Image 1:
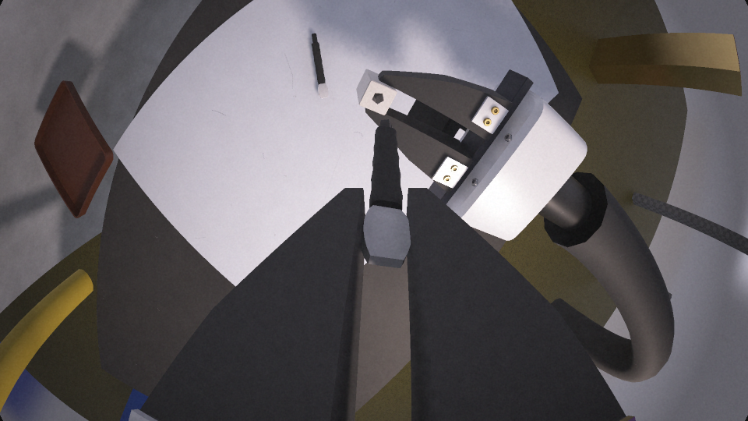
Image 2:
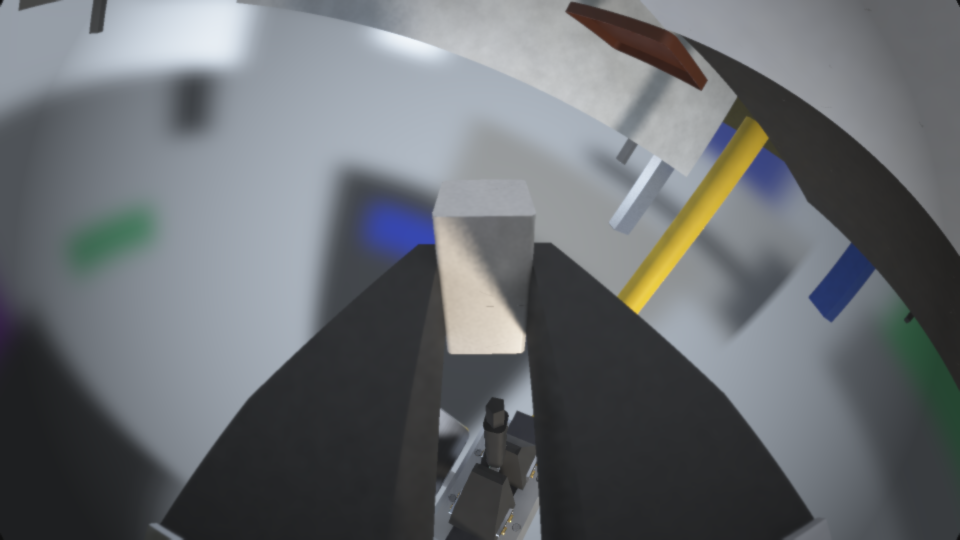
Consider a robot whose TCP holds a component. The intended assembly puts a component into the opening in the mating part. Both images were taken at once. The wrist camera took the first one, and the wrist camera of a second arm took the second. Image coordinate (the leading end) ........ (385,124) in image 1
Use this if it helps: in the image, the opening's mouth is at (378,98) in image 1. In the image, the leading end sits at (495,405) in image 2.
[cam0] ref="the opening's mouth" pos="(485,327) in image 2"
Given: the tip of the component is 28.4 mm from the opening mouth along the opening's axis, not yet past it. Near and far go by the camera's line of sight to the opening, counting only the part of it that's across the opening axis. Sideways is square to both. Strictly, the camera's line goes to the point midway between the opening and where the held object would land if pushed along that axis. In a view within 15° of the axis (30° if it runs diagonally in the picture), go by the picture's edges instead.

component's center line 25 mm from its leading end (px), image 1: (385,151)
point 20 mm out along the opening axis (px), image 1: (383,111)
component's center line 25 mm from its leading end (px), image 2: (495,435)
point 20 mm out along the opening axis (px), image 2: (486,384)
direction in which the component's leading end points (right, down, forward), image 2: [-0.04, -0.73, -0.68]
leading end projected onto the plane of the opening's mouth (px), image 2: (497,330)
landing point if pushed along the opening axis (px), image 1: (377,102)

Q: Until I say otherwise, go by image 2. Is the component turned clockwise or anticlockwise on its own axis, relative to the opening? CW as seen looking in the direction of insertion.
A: anticlockwise

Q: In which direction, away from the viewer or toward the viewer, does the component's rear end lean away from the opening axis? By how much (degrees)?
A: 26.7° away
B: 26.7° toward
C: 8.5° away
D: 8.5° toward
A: C

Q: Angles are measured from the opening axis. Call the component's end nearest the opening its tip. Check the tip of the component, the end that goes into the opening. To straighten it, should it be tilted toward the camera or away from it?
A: Away from it

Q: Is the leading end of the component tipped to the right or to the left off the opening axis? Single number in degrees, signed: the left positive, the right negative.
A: 1.0

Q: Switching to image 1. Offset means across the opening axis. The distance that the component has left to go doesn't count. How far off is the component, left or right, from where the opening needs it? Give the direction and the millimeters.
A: 1.2 mm left
